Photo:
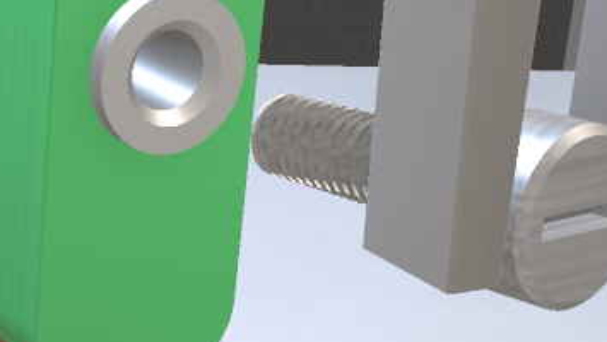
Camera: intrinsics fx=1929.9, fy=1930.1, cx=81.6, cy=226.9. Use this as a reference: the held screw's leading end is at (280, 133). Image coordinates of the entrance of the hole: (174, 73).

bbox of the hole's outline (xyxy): [139, 33, 210, 114]
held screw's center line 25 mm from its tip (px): (415, 171)
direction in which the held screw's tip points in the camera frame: [-0.61, -0.23, 0.76]
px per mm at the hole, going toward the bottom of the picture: 6.6
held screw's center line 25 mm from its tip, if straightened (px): (392, 189)
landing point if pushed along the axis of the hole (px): (161, 74)
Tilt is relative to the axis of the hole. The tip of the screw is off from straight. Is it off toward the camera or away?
toward
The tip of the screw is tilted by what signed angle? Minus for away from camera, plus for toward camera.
+6°
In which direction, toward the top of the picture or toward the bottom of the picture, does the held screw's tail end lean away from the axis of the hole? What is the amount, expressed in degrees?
up, 8 degrees
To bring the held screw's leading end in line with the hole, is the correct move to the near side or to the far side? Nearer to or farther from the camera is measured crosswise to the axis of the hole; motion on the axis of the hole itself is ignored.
far side
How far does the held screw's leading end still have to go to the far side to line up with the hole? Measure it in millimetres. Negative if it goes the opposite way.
2.2
